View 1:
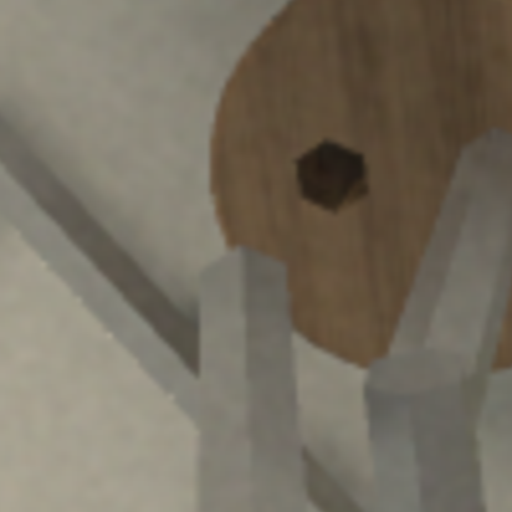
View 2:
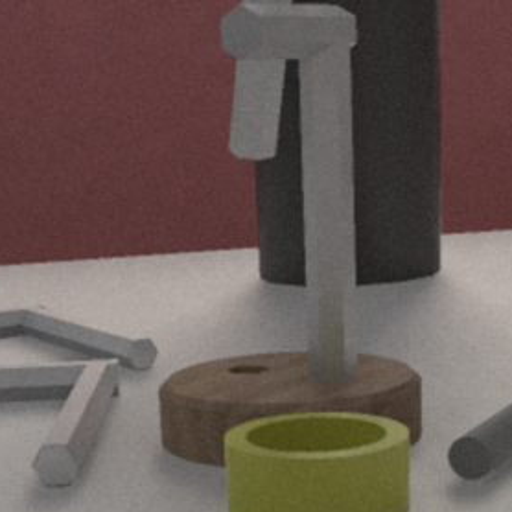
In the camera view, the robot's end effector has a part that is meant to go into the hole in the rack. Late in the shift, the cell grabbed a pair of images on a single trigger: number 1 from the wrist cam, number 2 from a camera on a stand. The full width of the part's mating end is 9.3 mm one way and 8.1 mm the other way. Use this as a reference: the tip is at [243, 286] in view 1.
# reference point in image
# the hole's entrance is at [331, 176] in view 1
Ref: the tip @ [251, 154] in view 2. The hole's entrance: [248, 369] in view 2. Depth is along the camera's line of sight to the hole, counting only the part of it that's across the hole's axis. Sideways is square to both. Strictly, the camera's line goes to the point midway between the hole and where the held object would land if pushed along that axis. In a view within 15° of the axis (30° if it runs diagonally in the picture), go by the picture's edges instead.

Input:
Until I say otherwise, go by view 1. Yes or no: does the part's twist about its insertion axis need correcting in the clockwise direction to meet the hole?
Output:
No

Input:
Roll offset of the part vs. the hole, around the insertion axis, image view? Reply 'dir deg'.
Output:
cw 6

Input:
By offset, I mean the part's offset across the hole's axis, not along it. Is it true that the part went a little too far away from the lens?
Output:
No

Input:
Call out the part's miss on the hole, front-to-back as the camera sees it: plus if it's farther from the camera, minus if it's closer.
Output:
-3 mm

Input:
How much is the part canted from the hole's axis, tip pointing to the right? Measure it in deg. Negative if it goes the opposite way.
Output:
-15
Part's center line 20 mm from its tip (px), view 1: [248, 393]
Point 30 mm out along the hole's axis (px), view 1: [277, 274]
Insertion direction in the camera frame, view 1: [0.12, -0.24, 0.96]
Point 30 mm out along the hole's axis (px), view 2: [242, 222]
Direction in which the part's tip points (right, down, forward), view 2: [-0.06, 0.88, 0.46]
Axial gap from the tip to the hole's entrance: 43 mm
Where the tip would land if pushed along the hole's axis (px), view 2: [260, 365]
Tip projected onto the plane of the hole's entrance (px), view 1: [328, 144]

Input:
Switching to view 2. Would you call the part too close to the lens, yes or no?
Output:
No

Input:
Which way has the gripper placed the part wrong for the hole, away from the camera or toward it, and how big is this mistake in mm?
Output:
Away from the camera, 3 mm.
